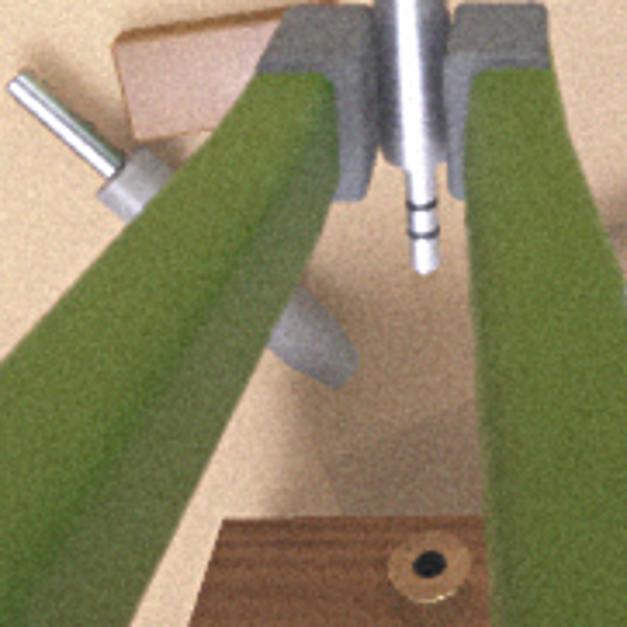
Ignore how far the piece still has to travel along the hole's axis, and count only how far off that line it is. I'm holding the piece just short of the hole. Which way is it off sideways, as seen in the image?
Right.

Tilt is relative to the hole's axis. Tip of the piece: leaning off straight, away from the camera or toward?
Away

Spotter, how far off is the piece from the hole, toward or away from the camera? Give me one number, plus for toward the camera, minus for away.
-3 mm

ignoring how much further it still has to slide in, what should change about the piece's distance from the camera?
make it closer
